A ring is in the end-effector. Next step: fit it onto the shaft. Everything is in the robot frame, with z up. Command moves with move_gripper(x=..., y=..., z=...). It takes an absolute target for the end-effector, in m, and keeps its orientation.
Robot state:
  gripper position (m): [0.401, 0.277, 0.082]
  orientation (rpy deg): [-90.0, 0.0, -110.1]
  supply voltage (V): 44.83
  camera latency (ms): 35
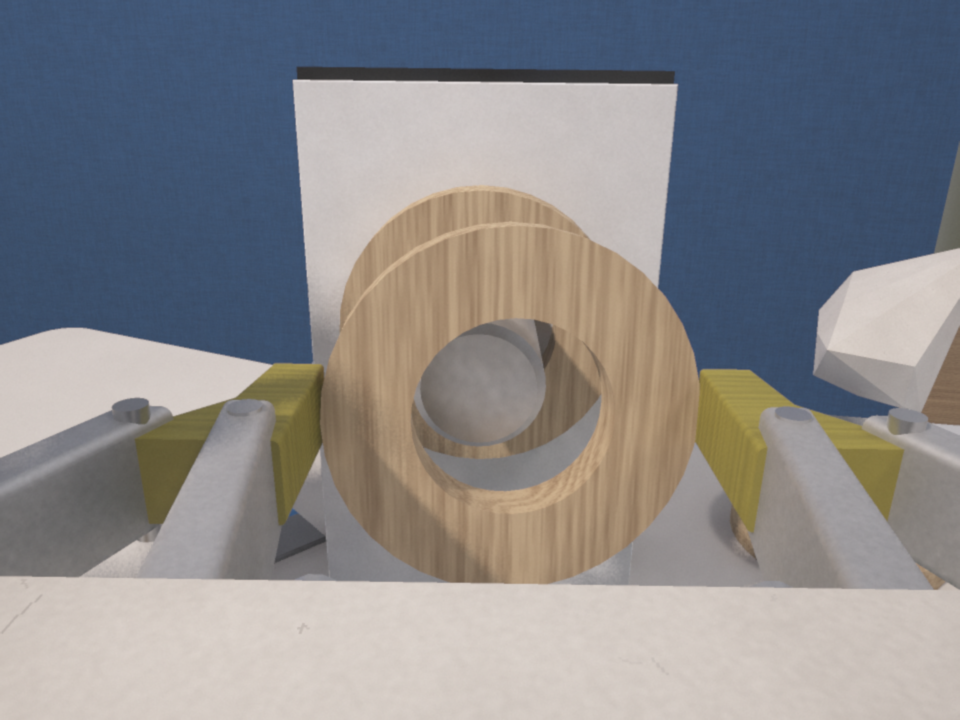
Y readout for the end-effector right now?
0.277 m
